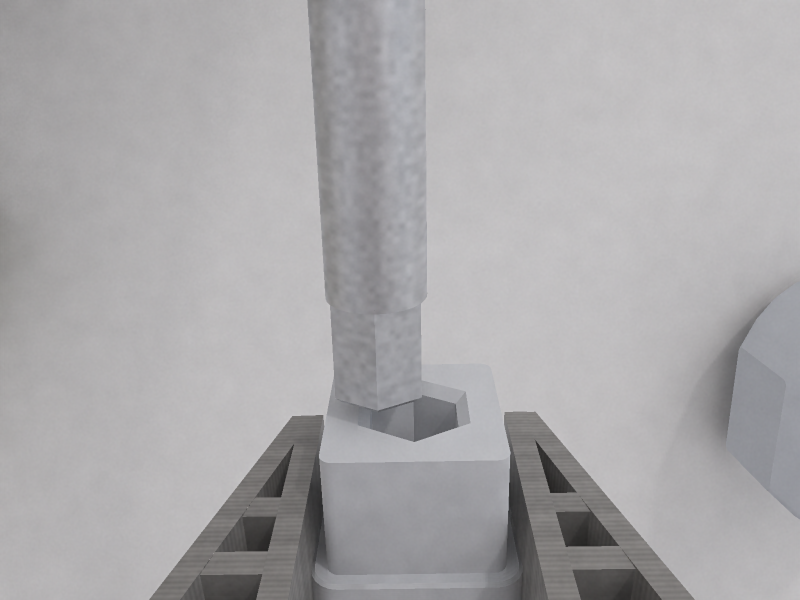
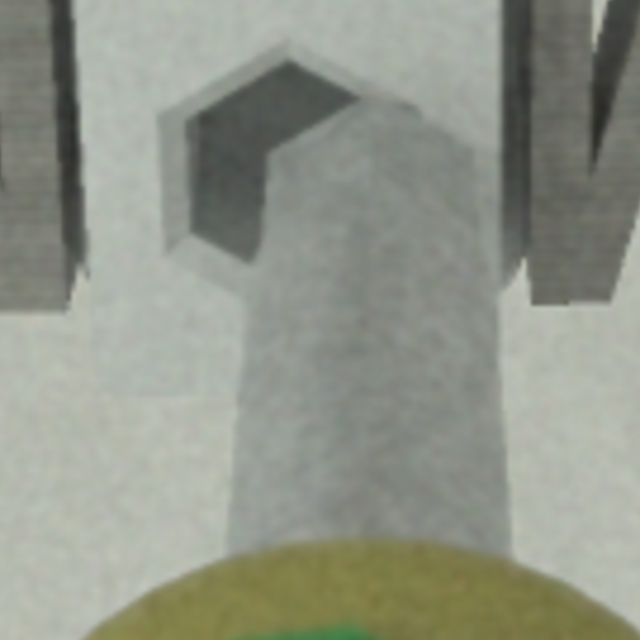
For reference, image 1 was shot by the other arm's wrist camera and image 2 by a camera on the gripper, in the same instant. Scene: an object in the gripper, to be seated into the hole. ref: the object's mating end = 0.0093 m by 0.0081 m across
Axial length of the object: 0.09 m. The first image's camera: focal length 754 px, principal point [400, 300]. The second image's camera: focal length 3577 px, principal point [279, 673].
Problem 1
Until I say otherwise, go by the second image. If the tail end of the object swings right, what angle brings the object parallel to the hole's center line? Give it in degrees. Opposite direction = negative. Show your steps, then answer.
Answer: Tip at [372, 201]
30 mm back along its center line: [368, 546]
If it were straight, that would be at [372, 542]
The difference has a component of 3.7 px left
At about 30.78 px/mm, that's 3.7 / 30.78 = 0.1 mm
Its tail end leans asin(0.1 / 30) = 0° that way
Answer: 0

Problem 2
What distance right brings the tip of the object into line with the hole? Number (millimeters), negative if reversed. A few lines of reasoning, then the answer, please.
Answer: Tip at [372, 201], hole at [291, 184]
Gap along the axis ≈ 1.9 mm
Pushed straight in, it lands at [372, 184]
Its miss has a component of 80.6 px right
Scale that way ≈ 24.81 px/mm
Offset = 80.6 / 24.81 = 3.2 mm
Answer: -3.2

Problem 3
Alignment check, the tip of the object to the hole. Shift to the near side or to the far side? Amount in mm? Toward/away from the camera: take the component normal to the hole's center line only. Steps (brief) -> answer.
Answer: The second image: tip at [372, 201], hole at [291, 184]
The first image: tip at [379, 391], hole at [413, 407]
Let g be the gap along the axis, d the offset away from the second image's camera, and s the offset to the right in the second image
s ≈ 3.2 mm
In the second image it looks 0.5 mm out along the axis: 0.36 g + 0.93 d - 0.03 s = 0.5
In the first image it looks 1.6 mm out along the axis: 0.87 g + 0.5 d + 0.02 s = 1.6
Solving: g = 1.8 mm, d = -0.1 mm
Answer: 0.1 mm to the far side

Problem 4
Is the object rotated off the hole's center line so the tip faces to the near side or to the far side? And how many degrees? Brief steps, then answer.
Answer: If it were straight, the object would be seen about 21° from end-on
It's seen about 22° from end-on
Its tail end leans 22 - 21 = 1° to the far side, so its tip points to the near side
Answer: 1° to the near side
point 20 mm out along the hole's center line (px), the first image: [409, 207]
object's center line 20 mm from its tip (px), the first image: [372, 187]
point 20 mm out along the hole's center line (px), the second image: [280, 391]
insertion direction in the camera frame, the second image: [0.02, -0.48, 0.88]
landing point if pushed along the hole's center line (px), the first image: [380, 407]

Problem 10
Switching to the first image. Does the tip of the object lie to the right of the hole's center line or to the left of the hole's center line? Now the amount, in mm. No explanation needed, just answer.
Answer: 3.2 mm left
